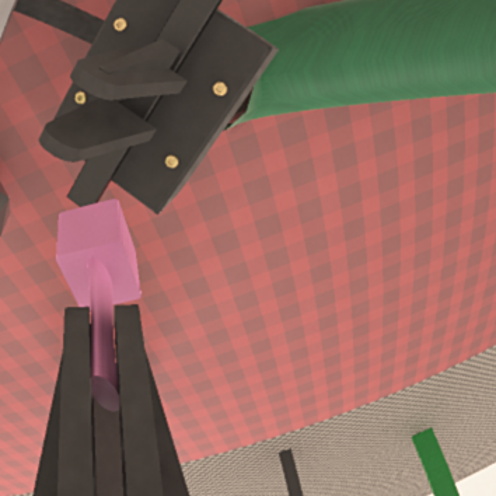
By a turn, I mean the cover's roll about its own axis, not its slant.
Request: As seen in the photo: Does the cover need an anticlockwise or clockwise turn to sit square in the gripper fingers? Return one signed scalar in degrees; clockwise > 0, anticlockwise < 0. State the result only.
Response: 15
